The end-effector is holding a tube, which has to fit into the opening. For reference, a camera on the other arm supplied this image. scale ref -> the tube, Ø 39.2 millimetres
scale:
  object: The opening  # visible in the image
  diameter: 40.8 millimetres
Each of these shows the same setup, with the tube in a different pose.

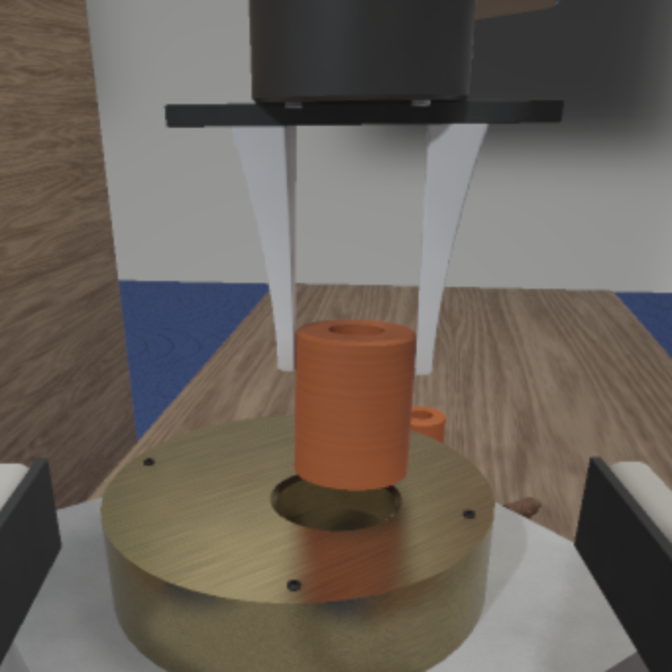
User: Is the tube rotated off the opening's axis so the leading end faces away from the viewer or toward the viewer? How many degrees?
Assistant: 5 degrees toward
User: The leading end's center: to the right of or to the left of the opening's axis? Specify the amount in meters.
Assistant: 0.0050 m right
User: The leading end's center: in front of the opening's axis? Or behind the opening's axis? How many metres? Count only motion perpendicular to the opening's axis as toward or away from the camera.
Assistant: 0.0088 m behind

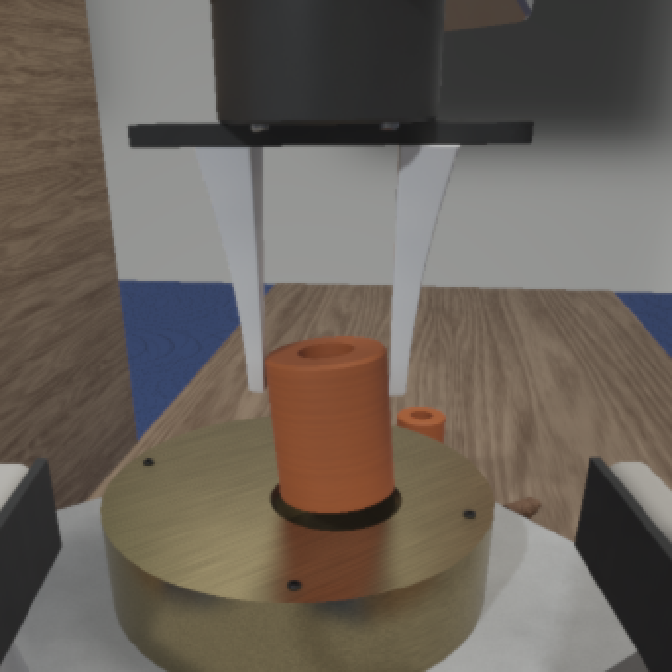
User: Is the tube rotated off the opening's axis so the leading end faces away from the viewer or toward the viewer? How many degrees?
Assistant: 3 degrees toward
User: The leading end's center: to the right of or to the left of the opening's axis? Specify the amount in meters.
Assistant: 0.0005 m right
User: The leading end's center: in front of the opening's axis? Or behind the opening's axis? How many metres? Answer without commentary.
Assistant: 0.0032 m behind

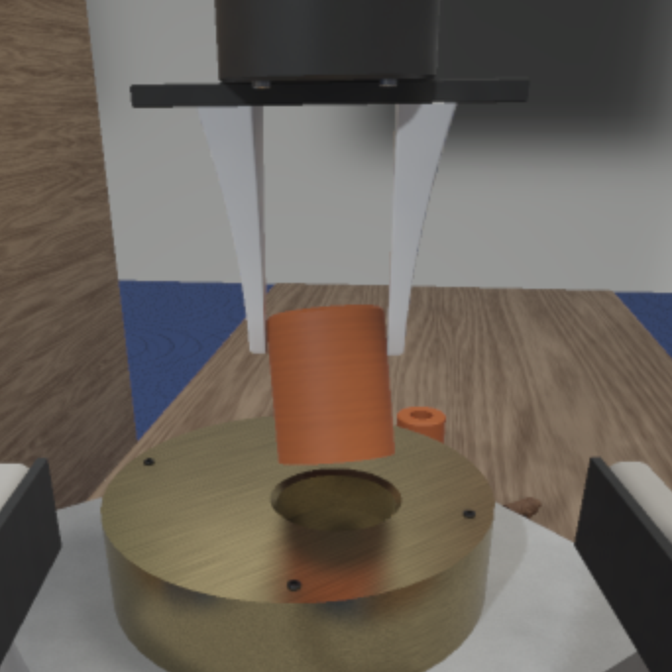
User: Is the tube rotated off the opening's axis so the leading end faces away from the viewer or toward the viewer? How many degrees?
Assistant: 20 degrees toward
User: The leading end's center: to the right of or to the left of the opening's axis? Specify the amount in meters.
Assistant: 0.0002 m right
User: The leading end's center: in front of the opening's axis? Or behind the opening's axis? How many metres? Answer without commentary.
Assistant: 0.0024 m behind

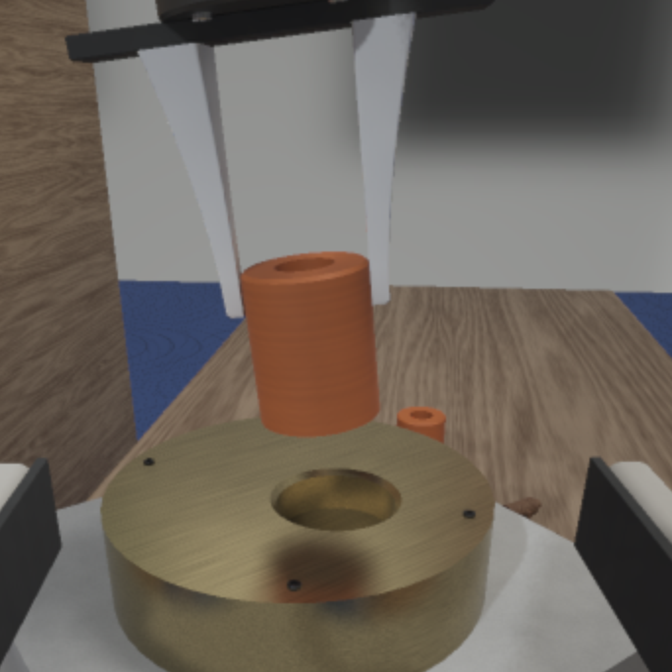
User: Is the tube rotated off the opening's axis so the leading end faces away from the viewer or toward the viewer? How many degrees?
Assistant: 0 degrees
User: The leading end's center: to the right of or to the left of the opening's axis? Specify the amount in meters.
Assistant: 0.0052 m left
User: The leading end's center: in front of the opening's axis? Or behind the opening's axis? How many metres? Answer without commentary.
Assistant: 0.0035 m behind

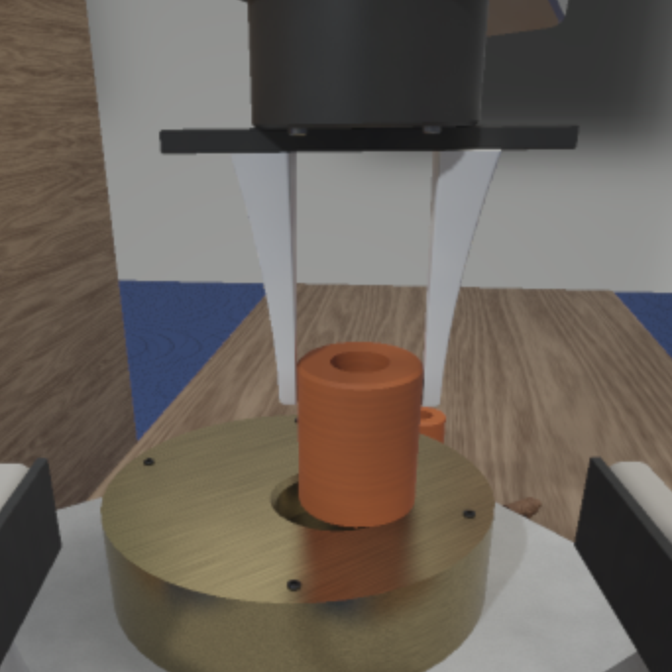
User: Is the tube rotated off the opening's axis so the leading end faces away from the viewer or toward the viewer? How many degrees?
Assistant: 3 degrees away
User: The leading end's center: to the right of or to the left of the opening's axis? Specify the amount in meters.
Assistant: 0.0072 m right
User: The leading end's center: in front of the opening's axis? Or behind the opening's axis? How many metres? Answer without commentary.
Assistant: 0.0003 m in front

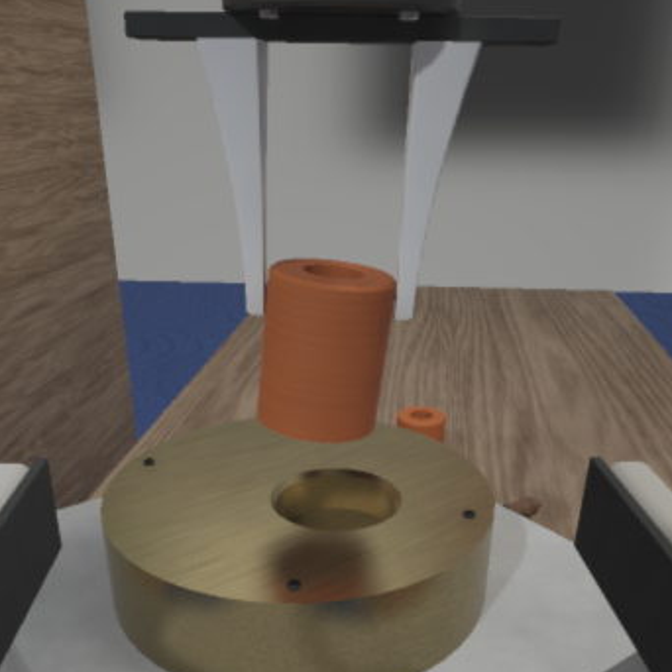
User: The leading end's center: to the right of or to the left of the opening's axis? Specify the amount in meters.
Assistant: 0.0066 m left
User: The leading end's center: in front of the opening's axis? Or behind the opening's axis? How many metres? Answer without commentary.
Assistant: 0.0039 m behind
